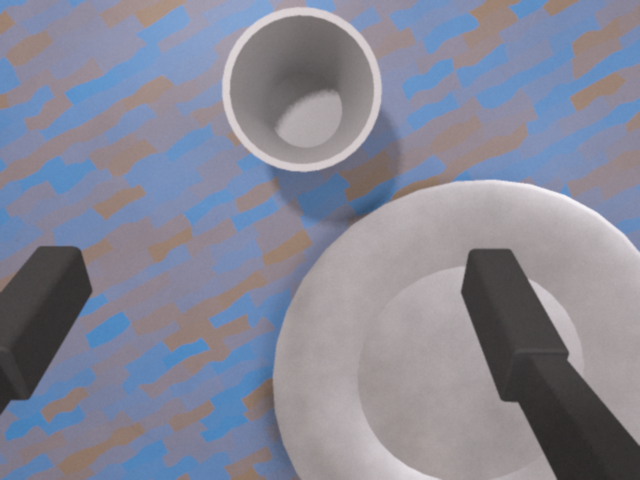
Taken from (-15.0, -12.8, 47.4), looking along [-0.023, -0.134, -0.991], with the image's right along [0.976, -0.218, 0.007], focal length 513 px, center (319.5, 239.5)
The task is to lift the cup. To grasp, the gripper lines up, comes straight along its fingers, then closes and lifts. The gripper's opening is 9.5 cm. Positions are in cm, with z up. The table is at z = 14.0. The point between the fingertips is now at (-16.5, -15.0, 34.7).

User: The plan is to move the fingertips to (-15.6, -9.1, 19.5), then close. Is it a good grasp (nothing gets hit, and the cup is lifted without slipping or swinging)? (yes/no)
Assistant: yes

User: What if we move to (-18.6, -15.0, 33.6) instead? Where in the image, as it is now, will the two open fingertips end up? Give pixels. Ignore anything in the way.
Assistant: (33, 278) and (380, 280)

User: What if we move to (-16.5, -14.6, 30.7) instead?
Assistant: (137, 233) and (427, 235)
